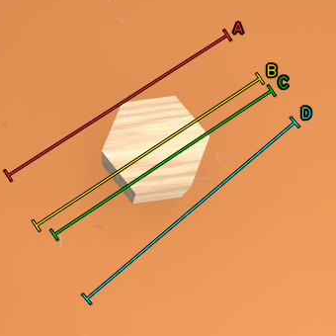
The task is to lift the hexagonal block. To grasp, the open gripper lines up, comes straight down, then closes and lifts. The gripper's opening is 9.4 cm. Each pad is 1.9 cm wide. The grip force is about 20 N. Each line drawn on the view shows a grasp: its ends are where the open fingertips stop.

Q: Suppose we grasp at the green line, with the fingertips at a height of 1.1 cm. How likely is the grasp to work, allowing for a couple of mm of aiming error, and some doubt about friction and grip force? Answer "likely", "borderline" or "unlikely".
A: likely
